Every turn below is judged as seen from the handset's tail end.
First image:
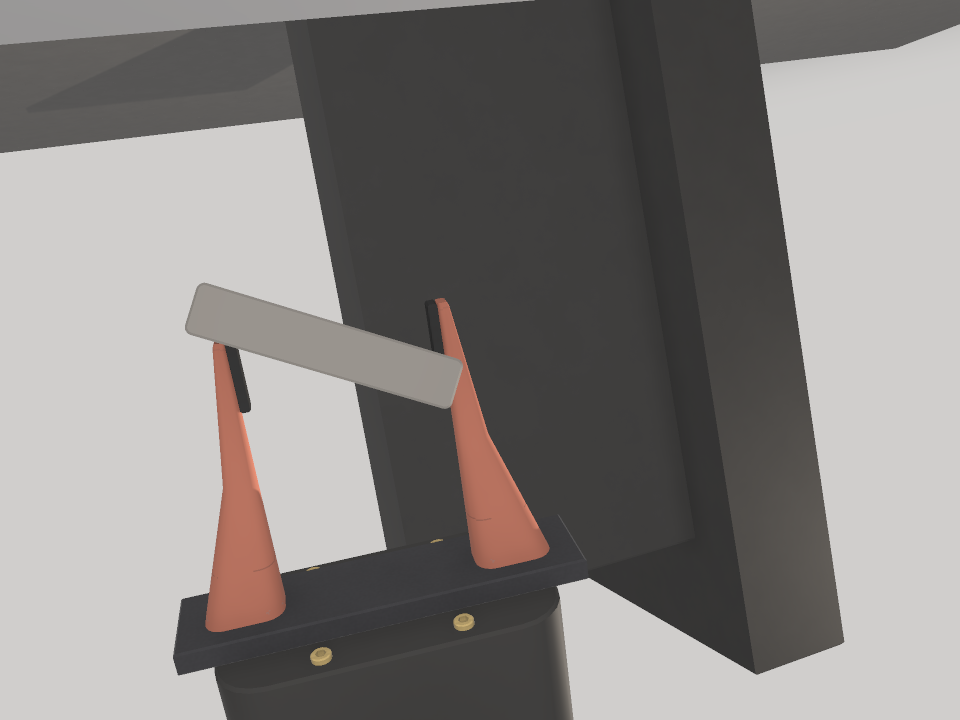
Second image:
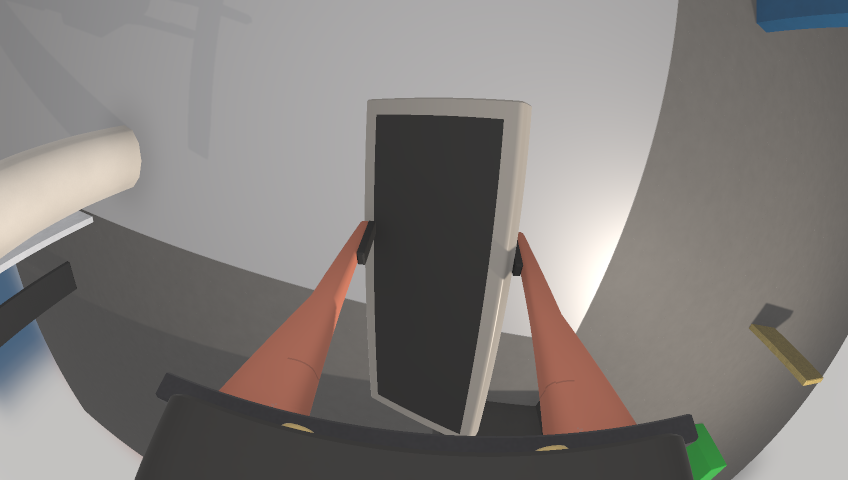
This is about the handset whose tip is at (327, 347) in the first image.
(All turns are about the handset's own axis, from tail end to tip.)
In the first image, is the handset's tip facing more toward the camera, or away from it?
toward

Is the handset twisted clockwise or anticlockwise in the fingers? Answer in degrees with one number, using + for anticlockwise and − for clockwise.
+27.5
